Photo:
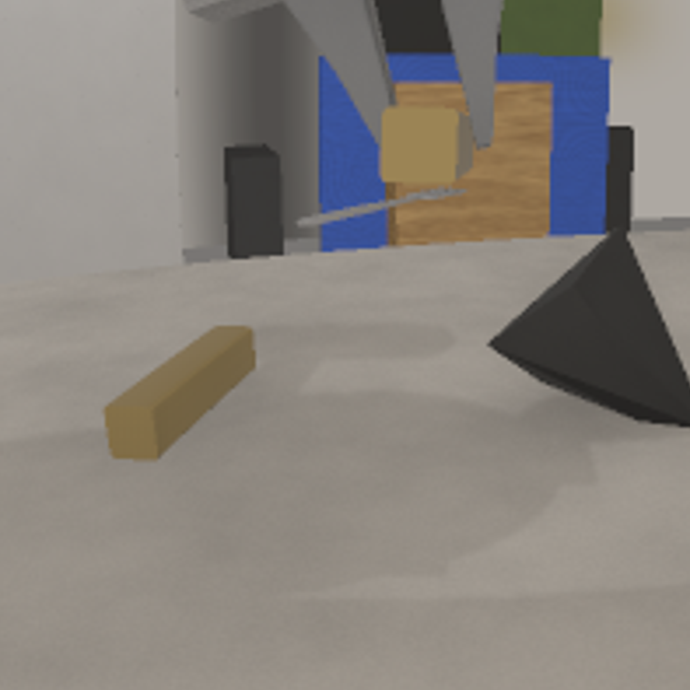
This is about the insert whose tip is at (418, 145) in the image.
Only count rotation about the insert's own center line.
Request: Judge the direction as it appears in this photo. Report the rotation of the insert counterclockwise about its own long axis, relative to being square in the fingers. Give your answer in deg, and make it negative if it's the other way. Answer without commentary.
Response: -16
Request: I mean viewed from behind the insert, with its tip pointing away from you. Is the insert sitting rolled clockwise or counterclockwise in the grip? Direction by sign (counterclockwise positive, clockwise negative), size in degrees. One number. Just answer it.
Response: 16
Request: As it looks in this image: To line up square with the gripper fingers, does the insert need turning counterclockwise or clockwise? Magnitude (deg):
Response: Counterclockwise, 16 deg
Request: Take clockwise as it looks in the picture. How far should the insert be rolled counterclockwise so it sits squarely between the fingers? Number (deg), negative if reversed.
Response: 16
